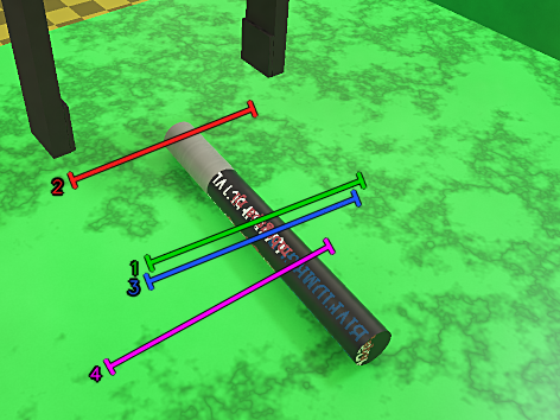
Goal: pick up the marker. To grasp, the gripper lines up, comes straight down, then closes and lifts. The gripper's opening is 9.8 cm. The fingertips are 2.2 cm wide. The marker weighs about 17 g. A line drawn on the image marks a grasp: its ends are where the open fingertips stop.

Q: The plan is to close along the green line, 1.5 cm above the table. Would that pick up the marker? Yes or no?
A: No
